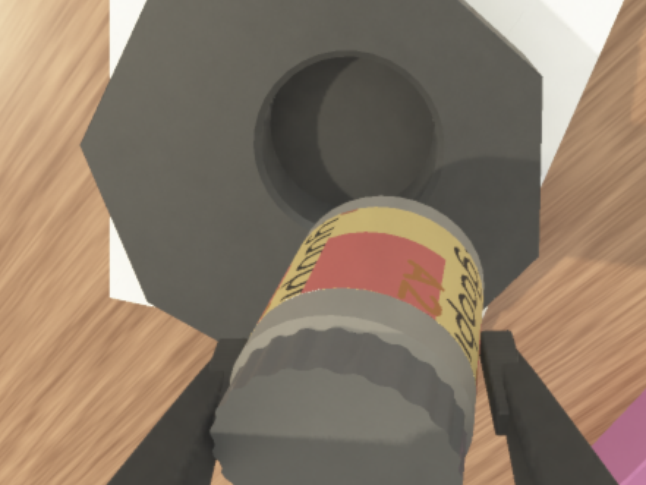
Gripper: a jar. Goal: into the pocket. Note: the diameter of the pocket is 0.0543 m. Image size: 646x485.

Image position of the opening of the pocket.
(349, 153)
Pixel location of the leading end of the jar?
(389, 280)
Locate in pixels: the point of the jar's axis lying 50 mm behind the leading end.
(354, 397)
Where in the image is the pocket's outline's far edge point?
(347, 234)
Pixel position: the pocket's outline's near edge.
(351, 58)
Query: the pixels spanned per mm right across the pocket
3.3
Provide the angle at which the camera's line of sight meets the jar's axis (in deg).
32.6°
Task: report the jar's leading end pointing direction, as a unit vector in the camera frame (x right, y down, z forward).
[0.19, -0.60, 0.78]
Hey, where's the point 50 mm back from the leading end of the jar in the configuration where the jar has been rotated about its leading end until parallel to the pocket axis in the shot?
(391, 397)
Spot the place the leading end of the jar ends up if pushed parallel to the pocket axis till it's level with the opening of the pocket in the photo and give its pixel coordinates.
(389, 228)
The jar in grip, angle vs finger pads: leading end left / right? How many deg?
Right, 9.5°
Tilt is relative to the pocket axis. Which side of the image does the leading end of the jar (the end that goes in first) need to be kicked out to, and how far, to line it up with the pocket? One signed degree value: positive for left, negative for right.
9.4°
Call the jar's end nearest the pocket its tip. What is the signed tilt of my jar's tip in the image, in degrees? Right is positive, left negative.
9.4°
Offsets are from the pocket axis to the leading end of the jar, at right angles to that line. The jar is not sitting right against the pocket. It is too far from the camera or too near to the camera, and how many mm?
Too far from the camera, by 24.1 mm.
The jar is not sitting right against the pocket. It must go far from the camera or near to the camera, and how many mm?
Near to the camera, by 24.1 mm.
